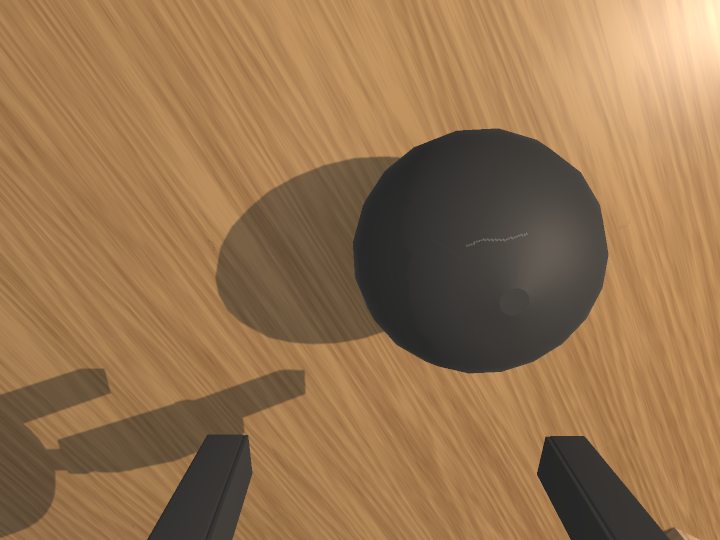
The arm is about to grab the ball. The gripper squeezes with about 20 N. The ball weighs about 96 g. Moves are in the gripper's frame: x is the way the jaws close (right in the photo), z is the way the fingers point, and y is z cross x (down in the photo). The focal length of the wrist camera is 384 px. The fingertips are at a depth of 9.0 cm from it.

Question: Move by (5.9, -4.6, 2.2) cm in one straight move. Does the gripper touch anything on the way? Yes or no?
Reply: Yes

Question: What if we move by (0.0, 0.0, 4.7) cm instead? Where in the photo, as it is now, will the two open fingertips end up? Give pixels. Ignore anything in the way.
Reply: (285, 345) and (479, 347)
